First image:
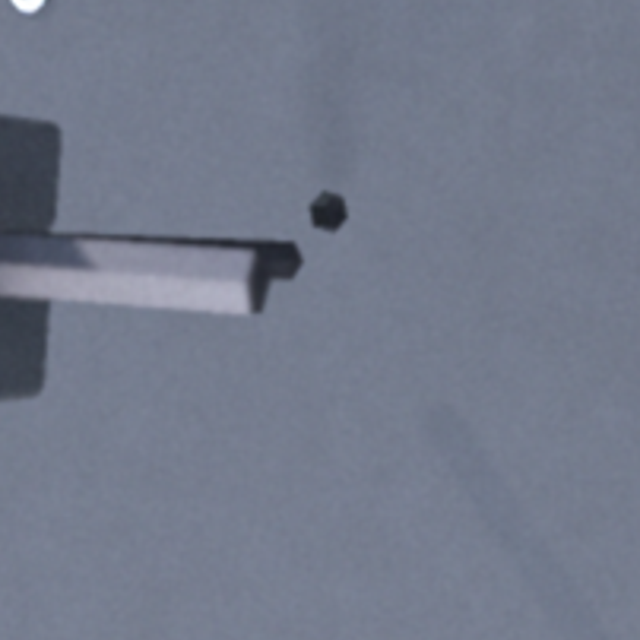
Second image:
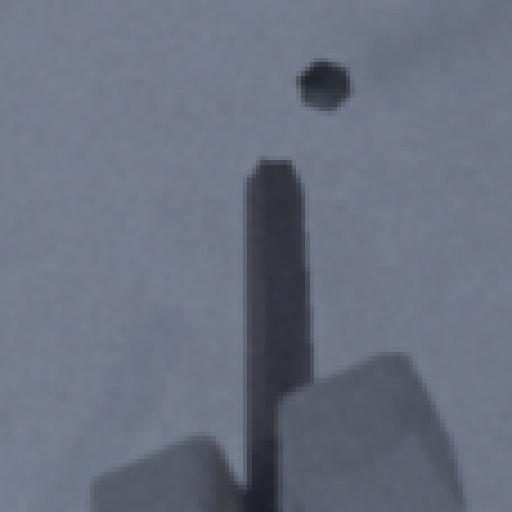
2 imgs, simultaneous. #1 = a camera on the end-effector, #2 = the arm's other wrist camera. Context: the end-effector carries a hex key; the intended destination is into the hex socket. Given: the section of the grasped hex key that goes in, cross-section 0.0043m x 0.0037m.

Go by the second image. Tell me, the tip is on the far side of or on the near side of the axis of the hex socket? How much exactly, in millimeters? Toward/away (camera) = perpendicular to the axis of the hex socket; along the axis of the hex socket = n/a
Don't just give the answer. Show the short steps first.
The second image: tip at (274, 182), hex socket at (324, 86)
The first image: tip at (284, 260), hex socket at (328, 211)
Let g be the gap along the axis, d the offset away from the second image's camera, and s the offset to the right in the second image
s ≈ -3.6 mm
In the second image it looks 7.0 mm out along the axis: 0.31 g + 0.95 d + 0.02 s = 7.0
In the first image it looks 4.2 mm out along the axis: 0.34 g - 0.81 d - 0.48 s = 4.2
Solving: g = 14.1 mm, d = 2.9 mm
Answer: 2.9 mm to the far side

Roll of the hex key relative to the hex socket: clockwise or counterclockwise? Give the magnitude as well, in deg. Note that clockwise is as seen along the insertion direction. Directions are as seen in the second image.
13° counterclockwise
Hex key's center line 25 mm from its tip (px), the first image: (178, 259)
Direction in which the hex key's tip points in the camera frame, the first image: [0.35, 0.09, 0.93]
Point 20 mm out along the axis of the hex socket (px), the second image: (324, 173)
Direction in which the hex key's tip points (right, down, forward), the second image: [0.00, -0.33, 0.94]
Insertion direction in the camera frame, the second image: [0.03, -0.34, 0.94]
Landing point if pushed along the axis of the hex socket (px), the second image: (277, 119)
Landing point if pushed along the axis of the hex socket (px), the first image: (334, 256)
